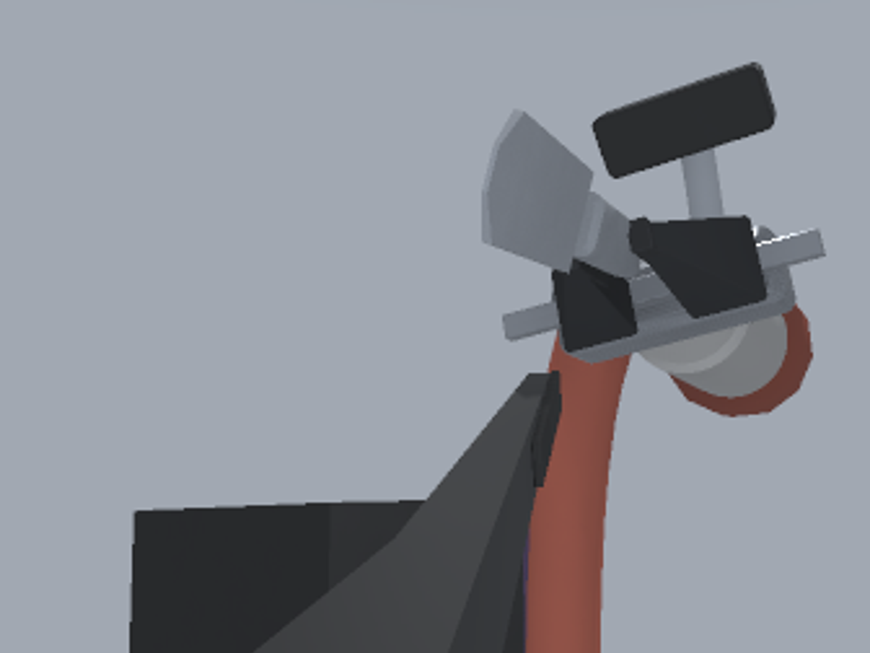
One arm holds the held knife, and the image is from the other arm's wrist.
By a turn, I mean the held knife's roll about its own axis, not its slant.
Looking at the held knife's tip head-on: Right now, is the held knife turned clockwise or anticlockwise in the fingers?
Clockwise
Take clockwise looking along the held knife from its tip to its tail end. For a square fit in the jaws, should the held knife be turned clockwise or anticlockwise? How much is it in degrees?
28° anticlockwise
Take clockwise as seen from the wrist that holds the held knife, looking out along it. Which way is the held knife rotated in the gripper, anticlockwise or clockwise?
Anticlockwise
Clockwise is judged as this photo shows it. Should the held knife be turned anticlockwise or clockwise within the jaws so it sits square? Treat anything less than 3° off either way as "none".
Anticlockwise
